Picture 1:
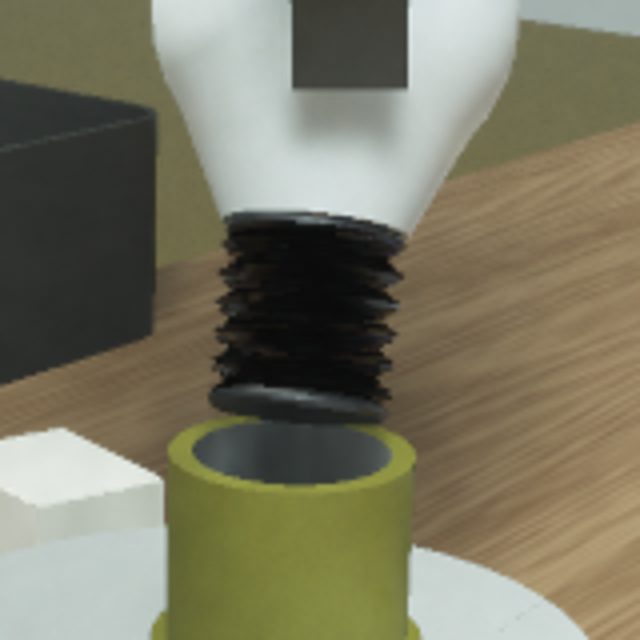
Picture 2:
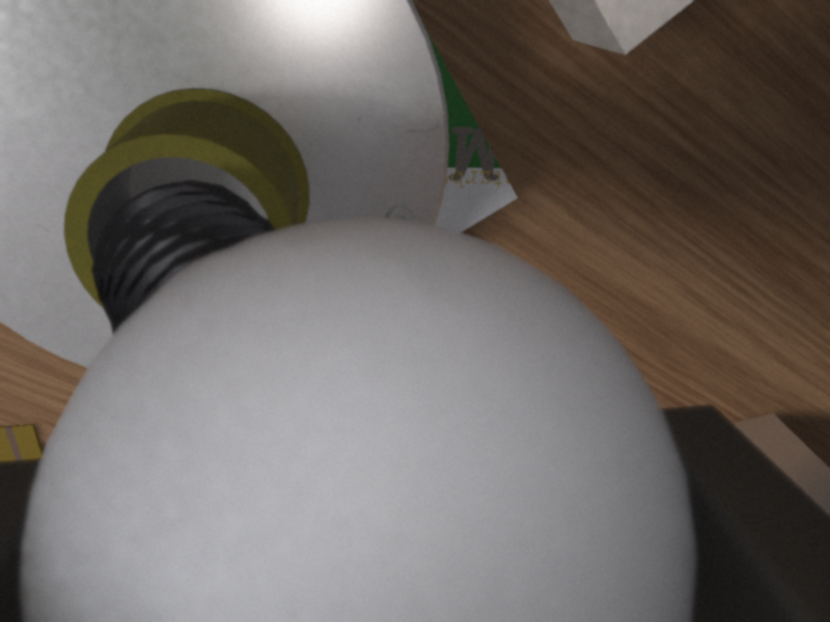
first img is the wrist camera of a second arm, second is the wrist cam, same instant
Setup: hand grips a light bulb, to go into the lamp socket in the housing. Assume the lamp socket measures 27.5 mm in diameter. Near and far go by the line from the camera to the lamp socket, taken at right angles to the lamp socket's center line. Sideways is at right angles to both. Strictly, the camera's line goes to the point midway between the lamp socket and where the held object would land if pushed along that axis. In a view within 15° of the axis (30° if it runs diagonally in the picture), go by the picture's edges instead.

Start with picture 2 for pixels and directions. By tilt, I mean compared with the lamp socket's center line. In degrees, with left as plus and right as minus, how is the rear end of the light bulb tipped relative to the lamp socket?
-23°
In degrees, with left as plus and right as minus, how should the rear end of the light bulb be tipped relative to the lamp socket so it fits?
+23°
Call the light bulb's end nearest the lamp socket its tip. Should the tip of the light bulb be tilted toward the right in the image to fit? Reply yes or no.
yes
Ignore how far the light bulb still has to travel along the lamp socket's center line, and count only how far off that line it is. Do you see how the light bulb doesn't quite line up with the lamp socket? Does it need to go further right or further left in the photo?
It needs to go further left.
